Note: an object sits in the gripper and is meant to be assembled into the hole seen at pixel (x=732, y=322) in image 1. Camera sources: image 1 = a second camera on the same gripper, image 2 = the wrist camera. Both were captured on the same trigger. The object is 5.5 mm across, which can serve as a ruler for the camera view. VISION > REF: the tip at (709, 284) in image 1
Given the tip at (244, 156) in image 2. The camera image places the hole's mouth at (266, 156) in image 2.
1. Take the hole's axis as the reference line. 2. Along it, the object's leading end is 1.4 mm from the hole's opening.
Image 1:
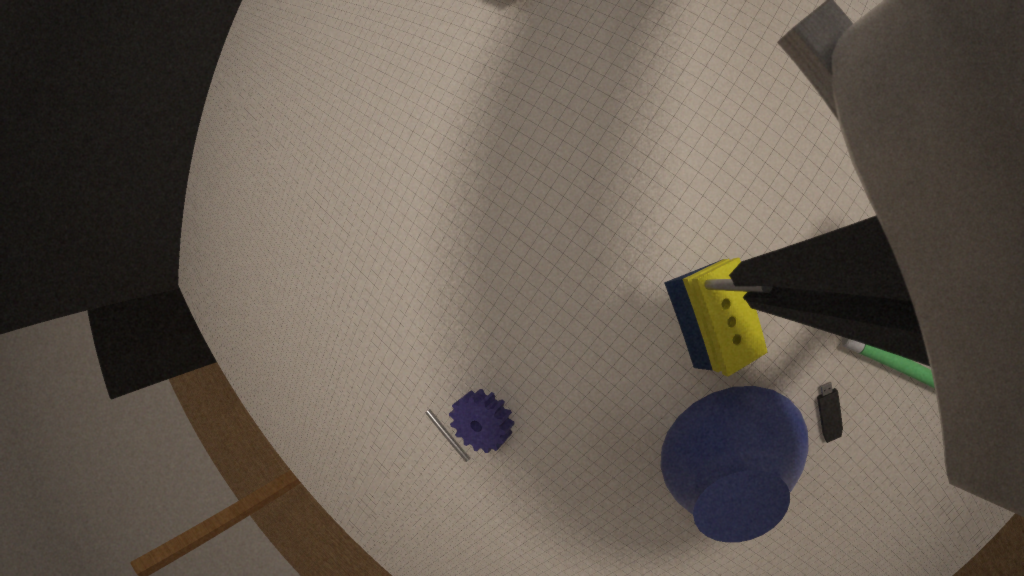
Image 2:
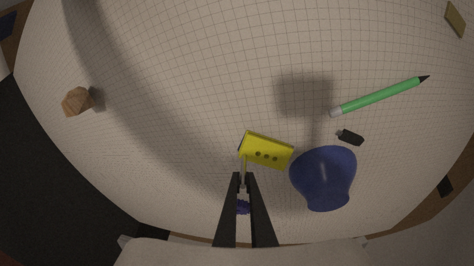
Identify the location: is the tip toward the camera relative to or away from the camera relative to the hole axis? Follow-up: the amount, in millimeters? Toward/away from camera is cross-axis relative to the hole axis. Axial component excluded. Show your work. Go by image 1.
Image 1: tip at (709, 284), hole at (732, 322)
Image 2: tip at (244, 156), hole at (266, 156)
Let g be the gap along the axis, d the offset away from image 1's camera, and s the offset downward in image 1
s ≈ -18.2 mm
In image 1 it looks -15.3 mm out along the axis: 0.55 g + 0.83 d + 0.07 s = -15.3
In image 2 it looks -8.4 mm out along the axis: 0.45 g - 0.34 d + 0.83 s = -8.4
Solving: g = 1.4 mm, d = -17.8 mm
=> Toward, 17.8 mm

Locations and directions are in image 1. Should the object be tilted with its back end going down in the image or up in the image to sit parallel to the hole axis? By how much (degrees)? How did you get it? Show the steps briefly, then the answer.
Tip at (709, 284)
20 mm back along its center line: (726, 284)
If it were straight, that would be at (729, 284)
The difference has a component of 0.6 px down in the image
At about 2.17 px/mm, that's 0.6 / 2.17 = 0.3 mm
Its back end leans asin(0.3 / 20) = 1° that way, so its tip points up in the image
=> Up, 1°

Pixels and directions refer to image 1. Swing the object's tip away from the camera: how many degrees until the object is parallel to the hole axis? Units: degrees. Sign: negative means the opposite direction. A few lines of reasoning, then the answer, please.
If it were straight, the object would be seen about 29° from end-on
It's seen about 25° from end-on
Its back end leans 29 - 25 = 4° toward the camera, so its tip points away from the camera
=> -4

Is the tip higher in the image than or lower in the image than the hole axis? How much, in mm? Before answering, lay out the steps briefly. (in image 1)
Tip at (709, 284), hole at (732, 322)
Gap along the axis ≈ 1.4 mm
Pushed straight in, it lands at (707, 284)
Its miss has a component of 35.1 px up in the image
Scale that way ≈ 1.92 px/mm
Offset = 35.1 / 1.92 = 18.3 mm
=> Higher, 18.3 mm

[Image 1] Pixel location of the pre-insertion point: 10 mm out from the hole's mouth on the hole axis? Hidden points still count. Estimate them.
(742, 323)

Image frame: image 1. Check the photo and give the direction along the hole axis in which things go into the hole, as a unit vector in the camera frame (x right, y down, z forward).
[0.01, -0.01, 1.00]

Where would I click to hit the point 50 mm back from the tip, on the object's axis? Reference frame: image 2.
(242, 183)

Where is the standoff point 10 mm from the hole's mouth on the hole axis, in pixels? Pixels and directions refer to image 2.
(267, 160)

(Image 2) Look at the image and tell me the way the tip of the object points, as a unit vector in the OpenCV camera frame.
[0.06, -0.35, 0.94]

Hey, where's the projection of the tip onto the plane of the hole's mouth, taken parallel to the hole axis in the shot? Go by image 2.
(244, 155)
